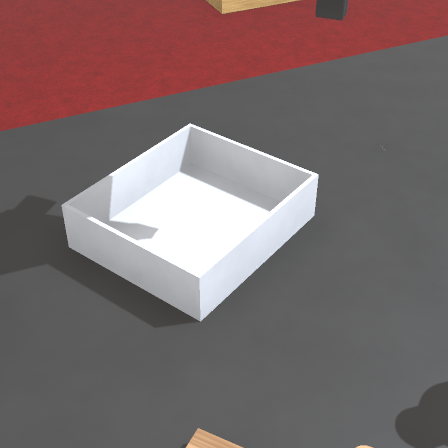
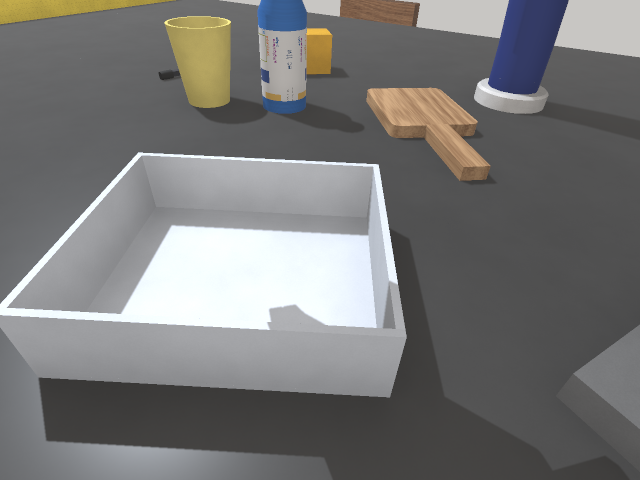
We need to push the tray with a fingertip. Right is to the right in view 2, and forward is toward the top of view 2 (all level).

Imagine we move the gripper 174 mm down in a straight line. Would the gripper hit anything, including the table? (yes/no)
yes
